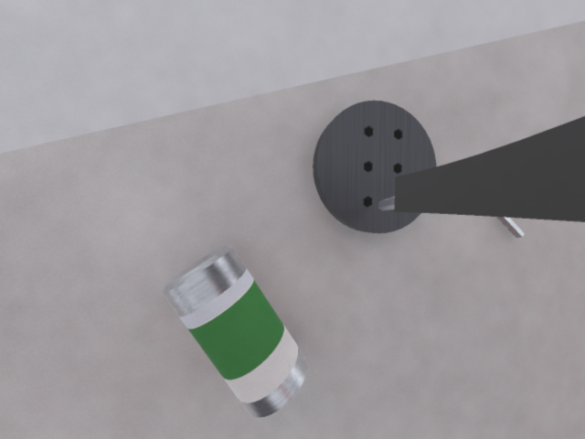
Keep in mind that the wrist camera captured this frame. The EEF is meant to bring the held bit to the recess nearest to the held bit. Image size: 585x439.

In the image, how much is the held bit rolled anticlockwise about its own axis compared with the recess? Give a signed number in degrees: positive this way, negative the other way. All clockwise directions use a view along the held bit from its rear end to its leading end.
0
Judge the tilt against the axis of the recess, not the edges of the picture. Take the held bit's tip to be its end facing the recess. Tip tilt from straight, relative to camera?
20° away from the camera.
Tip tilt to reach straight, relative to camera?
20° toward the camera.
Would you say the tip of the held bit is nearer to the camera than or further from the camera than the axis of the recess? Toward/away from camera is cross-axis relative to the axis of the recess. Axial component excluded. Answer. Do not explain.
further
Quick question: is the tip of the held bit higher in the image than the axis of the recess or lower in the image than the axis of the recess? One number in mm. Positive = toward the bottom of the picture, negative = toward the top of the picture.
2.4
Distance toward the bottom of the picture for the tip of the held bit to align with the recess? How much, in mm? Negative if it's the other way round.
-2.4
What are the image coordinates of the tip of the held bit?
(382, 205)
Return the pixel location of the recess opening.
(368, 202)
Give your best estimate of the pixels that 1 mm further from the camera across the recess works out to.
1.8
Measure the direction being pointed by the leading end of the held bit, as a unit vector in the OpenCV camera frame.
[0.13, 0.00, 0.99]
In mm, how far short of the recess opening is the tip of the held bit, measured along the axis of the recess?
9.7 mm
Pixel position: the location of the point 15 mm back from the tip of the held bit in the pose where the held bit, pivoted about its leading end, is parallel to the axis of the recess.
(403, 203)
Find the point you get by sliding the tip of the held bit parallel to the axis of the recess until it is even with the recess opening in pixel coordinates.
(371, 206)
